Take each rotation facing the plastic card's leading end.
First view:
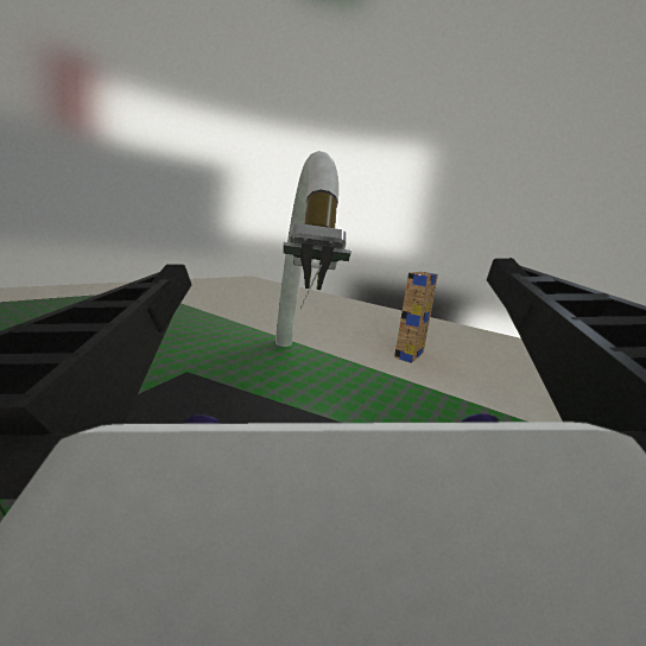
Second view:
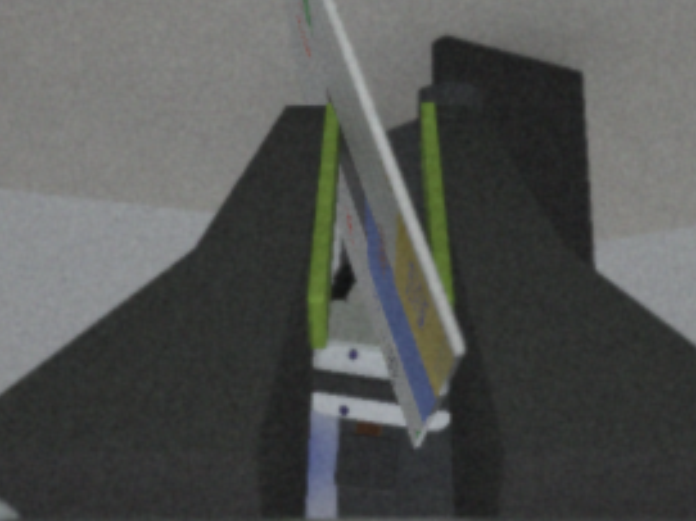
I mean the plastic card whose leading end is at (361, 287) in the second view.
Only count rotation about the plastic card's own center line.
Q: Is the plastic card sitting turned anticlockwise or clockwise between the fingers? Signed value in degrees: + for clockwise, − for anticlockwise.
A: 19.1
